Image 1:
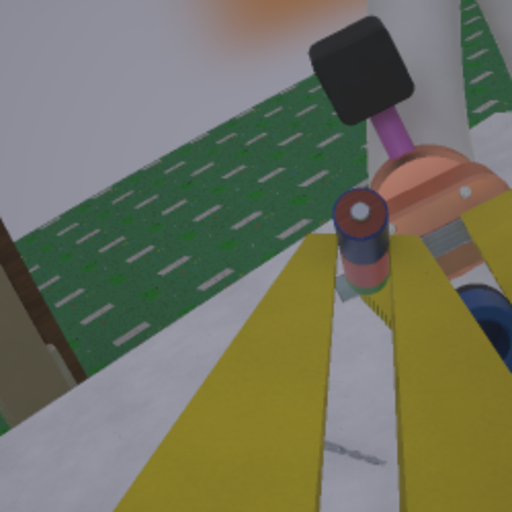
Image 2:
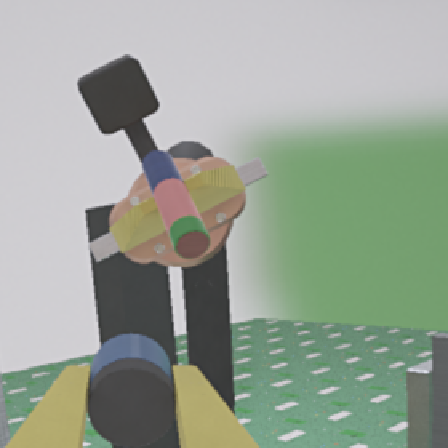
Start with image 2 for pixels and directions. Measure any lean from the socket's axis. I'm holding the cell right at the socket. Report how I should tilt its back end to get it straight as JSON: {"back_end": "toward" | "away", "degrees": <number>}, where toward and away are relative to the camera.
{"back_end": "away", "degrees": 27}
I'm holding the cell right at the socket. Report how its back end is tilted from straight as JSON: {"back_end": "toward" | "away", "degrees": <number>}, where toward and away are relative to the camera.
{"back_end": "toward", "degrees": 27}
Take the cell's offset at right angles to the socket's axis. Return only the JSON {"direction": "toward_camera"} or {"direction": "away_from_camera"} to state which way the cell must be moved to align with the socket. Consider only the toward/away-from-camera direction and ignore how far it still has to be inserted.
{"direction": "away_from_camera"}
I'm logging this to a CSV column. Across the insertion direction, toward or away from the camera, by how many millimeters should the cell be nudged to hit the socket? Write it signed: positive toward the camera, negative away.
-29
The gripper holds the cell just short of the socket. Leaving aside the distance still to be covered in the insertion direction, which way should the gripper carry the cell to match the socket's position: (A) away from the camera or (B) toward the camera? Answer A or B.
A
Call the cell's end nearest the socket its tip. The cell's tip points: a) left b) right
b
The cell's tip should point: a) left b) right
a
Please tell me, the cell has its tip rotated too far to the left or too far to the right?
Too far to the right.
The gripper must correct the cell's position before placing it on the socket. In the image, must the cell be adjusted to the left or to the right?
To the left
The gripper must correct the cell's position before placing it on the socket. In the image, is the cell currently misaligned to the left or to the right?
To the right
